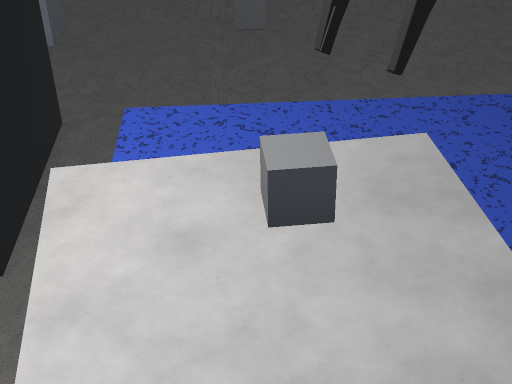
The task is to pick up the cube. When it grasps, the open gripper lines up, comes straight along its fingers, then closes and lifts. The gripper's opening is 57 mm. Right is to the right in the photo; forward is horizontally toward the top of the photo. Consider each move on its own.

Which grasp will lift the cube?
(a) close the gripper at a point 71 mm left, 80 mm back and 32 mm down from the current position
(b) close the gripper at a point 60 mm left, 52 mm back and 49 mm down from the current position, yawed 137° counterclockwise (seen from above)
(b)
